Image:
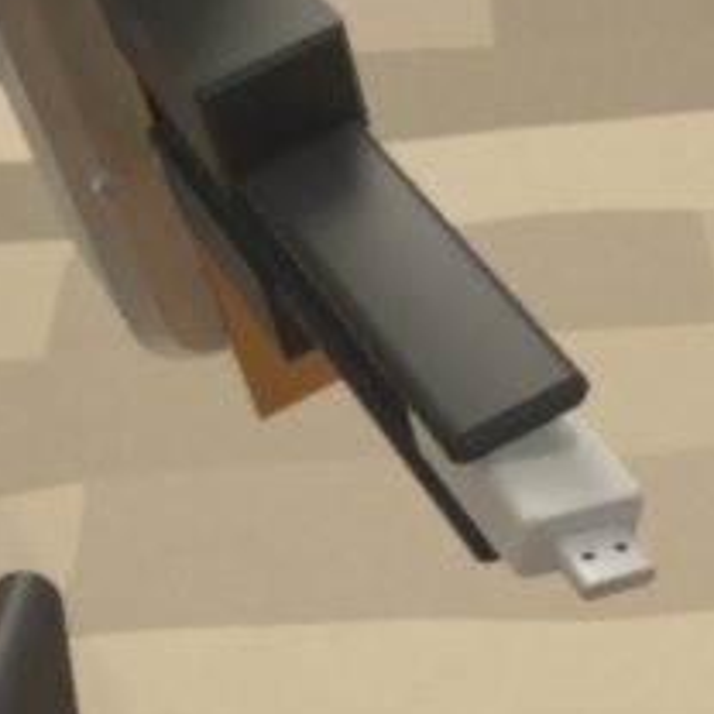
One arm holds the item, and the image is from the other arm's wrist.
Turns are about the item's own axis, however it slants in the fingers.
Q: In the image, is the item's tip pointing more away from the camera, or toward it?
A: Toward

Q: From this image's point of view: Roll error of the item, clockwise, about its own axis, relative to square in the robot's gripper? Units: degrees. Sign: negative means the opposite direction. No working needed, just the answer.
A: +20

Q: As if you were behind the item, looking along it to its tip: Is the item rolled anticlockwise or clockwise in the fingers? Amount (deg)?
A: 20 degrees anticlockwise

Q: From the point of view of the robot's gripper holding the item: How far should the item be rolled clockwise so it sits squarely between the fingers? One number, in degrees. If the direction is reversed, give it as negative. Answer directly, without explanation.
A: +20
